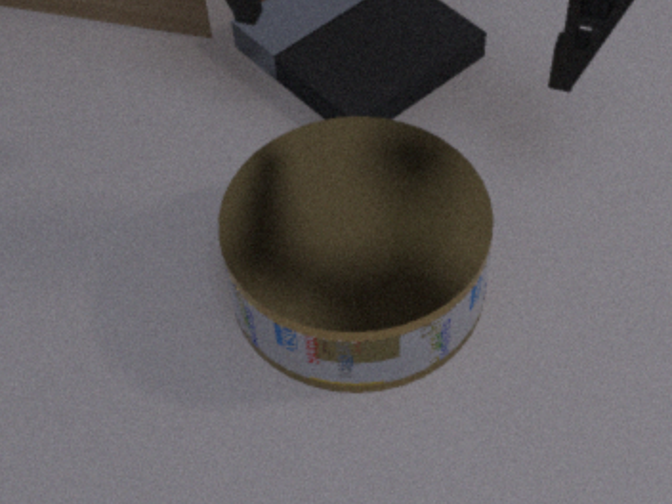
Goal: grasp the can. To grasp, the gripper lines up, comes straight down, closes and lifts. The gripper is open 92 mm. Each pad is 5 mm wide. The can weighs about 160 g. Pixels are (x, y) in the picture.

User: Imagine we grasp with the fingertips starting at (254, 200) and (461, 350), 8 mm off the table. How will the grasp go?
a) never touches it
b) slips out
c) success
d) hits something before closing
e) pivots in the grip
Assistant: c
